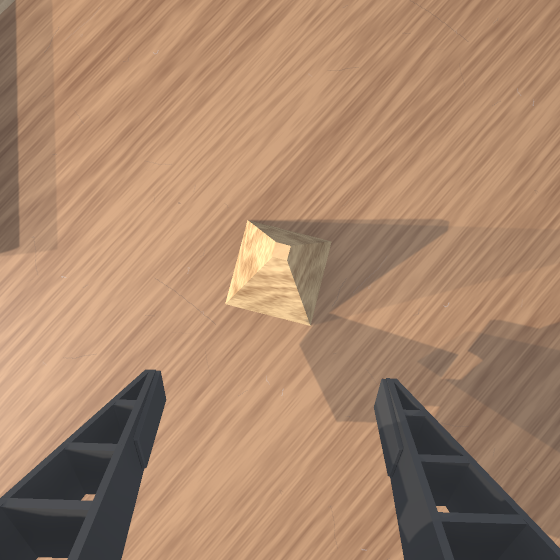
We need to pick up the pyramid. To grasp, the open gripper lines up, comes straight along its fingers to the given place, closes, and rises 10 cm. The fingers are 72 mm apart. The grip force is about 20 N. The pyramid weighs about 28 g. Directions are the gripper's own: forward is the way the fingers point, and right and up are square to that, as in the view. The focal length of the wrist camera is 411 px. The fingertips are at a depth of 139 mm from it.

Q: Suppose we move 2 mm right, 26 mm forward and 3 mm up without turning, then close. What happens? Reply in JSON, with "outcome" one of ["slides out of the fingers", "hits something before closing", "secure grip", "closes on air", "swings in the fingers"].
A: {"outcome": "closes on air"}

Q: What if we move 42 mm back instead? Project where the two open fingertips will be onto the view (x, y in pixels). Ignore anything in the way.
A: [123, 517] and [406, 526]

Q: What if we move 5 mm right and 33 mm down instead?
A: [188, 442] and [375, 448]

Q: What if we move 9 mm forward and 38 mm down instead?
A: [181, 428] and [357, 435]
